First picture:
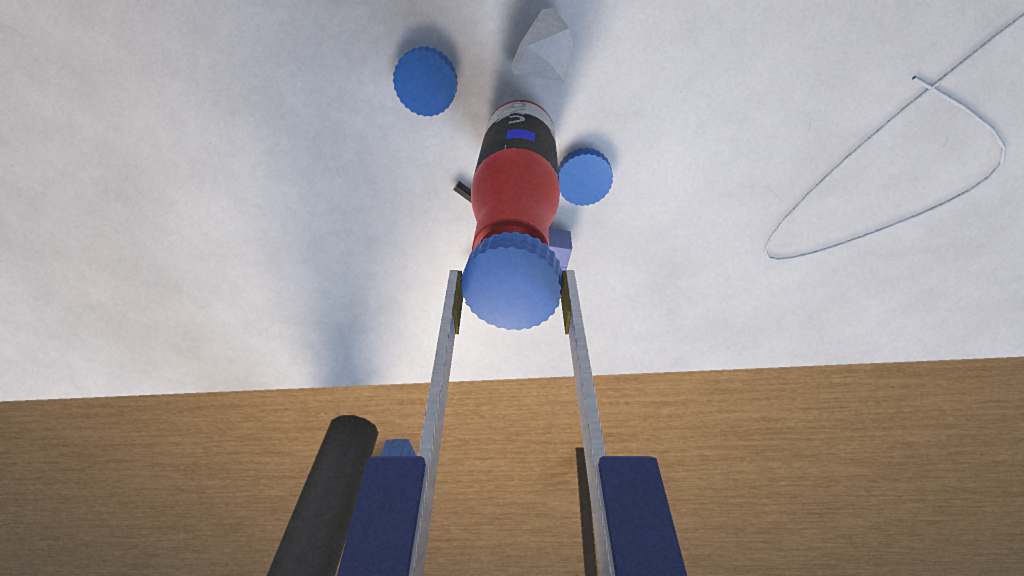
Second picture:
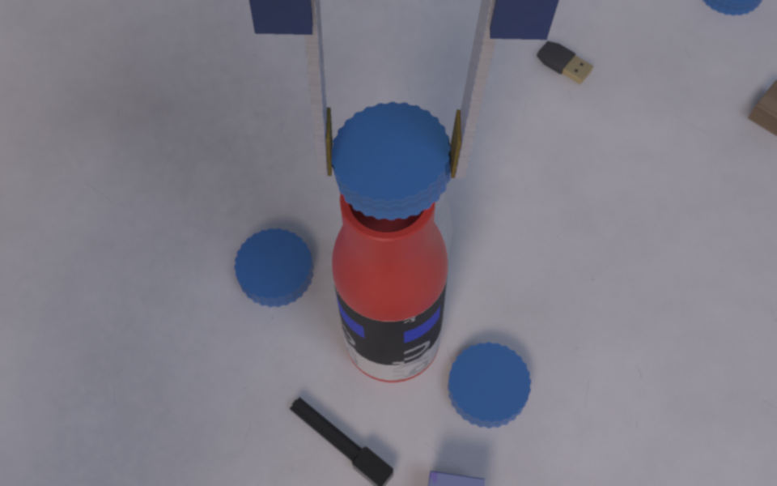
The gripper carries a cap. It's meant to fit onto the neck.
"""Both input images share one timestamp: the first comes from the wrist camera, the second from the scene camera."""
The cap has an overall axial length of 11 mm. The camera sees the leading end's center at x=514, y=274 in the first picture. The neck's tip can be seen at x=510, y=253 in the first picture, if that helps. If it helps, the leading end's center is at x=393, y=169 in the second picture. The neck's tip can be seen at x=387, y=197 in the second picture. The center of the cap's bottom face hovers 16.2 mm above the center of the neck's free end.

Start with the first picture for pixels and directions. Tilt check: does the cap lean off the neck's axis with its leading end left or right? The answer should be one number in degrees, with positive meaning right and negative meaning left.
5

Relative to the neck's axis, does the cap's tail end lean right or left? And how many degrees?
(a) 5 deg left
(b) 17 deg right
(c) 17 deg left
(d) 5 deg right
a

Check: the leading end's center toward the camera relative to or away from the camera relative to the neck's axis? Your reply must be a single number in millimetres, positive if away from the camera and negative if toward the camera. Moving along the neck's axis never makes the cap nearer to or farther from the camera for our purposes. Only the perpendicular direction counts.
-1.2

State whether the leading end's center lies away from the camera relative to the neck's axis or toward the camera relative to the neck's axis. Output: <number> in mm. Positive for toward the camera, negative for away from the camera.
1.2

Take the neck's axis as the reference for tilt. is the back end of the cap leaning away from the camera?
no

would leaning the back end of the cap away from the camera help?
yes
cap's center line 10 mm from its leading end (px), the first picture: x=510, y=289
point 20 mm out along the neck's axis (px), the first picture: x=507, y=282
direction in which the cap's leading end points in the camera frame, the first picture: [0.13, -0.57, 0.81]
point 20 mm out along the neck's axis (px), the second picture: x=386, y=166
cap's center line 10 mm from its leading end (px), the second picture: x=390, y=151
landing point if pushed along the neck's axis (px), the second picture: x=394, y=194
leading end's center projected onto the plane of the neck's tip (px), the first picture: x=515, y=251
